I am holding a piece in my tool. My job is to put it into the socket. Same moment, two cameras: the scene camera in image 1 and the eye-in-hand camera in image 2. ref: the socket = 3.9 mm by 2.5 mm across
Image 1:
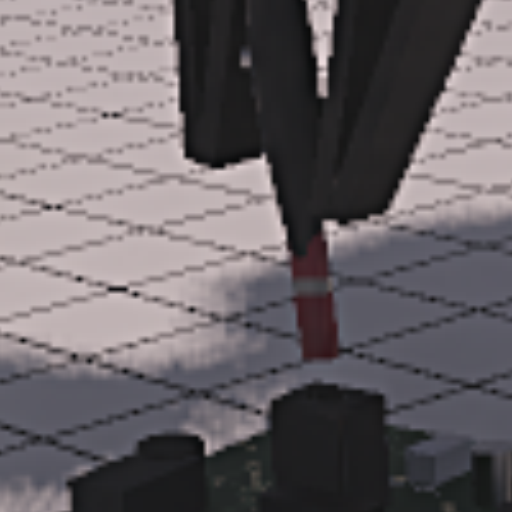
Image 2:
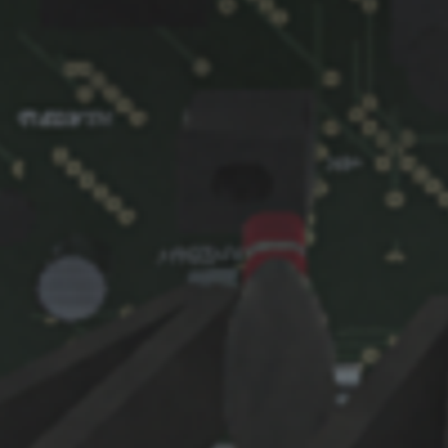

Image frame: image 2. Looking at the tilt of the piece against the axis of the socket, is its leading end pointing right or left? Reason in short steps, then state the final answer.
Leading end at (273, 230)
30 mm back along its center line: (282, 417)
If it were straight, that would be at (230, 417)
The difference has a component of 50.0 px right
At about 20.04 px/mm, that's 50.0 / 20.04 = 2.5 mm
Its tail end leans asin(2.5 / 30) = 5° that way, so its leading end points left
So: Left

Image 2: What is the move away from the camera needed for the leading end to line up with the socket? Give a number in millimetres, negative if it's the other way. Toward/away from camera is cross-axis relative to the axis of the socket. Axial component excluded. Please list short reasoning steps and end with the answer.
Image 2: leading end at (273, 230), socket at (241, 183)
Image 1: leading end at (321, 357), socket at (326, 396)
Let g be the gap along the axis, d the offset away from image 2's camera, and s the offset to the right in image 2
s ≈ 2.6 mm
In image 2 it looks 2.2 mm out along the axis: 0.3 g + 0.95 d - 0.02 s = 2.2
In image 1 it looks 3.3 mm out along the axis: 0.96 g + 0.17 d + 0.24 s = 3.3
Solving: g = 2.5 mm, d = 1.6 mm
So: -1.6

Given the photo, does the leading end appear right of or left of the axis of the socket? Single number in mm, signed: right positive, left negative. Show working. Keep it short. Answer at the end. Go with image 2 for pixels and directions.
Leading end at (273, 230), socket at (241, 183)
Gap along the axis ≈ 2.5 mm
Pushed straight in, it lands at (276, 217)
Its miss has a component of 42.1 px right
Scale that way ≈ 16.36 px/mm
Offset = 42.1 / 16.36 = 2.6 mm
So: 2.6
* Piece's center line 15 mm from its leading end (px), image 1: (299, 185)
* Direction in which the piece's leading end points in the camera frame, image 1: [0.13, 0.98, 0.12]
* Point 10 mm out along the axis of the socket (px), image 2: (227, 234)
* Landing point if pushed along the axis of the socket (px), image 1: (323, 385)

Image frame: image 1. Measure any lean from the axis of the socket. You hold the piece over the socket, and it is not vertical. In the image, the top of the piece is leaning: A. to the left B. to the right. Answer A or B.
A

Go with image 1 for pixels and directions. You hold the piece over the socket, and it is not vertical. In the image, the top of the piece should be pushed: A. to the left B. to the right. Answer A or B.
B

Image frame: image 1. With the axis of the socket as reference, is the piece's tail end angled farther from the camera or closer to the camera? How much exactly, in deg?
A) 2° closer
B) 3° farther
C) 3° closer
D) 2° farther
B

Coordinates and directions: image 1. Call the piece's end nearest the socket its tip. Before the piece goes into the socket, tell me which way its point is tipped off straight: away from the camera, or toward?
Toward
